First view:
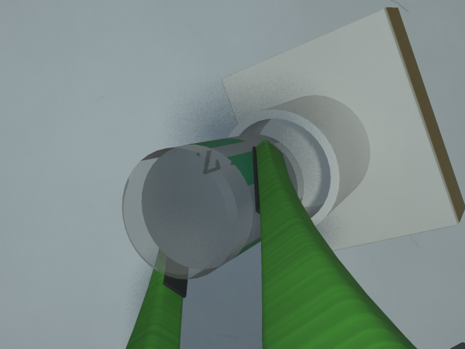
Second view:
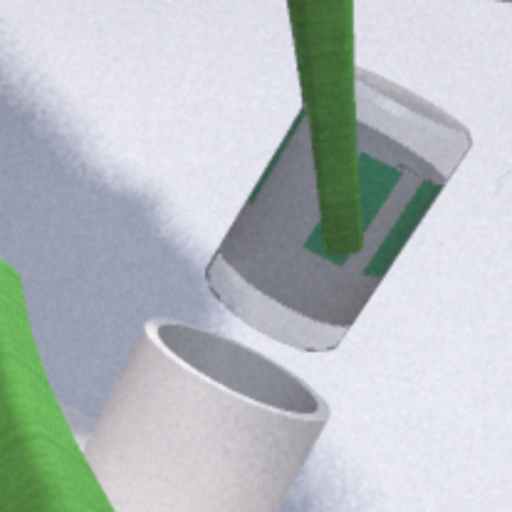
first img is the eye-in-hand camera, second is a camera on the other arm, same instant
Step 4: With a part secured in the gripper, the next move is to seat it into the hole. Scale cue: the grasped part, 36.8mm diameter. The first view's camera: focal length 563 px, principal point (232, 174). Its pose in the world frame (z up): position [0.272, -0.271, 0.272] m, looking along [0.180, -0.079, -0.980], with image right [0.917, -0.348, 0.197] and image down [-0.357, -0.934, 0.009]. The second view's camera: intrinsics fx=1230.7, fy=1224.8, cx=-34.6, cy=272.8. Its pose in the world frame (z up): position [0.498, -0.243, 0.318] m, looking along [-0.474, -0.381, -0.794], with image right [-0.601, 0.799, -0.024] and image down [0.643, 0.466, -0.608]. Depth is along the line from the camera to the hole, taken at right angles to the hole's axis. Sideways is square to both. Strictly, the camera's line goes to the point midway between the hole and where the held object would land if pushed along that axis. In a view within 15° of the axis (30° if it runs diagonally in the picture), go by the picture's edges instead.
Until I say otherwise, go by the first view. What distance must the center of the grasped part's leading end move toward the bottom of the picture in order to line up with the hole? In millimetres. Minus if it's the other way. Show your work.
Leading end at (257, 183), hole at (277, 173)
Gap along the axis ≈ 15.8 mm
Pushed straight in, it lands at (274, 173)
Its miss has a component of 1.3 px toward the top of the picture
Scale that way ≈ 2.55 px/mm
Offset = 1.3 / 2.55 = 0.5 mm
=> +0.5

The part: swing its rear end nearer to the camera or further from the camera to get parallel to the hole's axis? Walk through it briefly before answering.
Leading end at (257, 183)
50 mm back along its center line: (192, 208)
If it were straight, that would be at (184, 228)
The difference has a component of 15.5 px nearer to the camera
At about 2.72 px/mm, that's 15.5 / 2.72 = 5.7 mm
Its rear end leans asin(5.7 / 50) = 7° that way, so its leading end points further from the camera
=> further

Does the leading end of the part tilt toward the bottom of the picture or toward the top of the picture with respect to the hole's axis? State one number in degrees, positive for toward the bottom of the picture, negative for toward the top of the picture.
+4
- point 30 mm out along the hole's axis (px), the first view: (242, 194)
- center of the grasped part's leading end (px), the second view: (267, 312)
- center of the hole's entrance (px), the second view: (237, 367)
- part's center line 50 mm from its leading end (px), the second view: (378, 136)
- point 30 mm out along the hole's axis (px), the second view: (292, 260)
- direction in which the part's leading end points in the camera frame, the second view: [-0.41, 0.82, 0.39]
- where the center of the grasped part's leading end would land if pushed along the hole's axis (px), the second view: (239, 367)

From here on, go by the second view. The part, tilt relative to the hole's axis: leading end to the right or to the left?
left

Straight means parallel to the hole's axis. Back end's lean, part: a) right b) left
a

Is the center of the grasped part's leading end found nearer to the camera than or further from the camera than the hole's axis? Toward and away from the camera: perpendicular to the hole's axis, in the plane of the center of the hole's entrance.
further
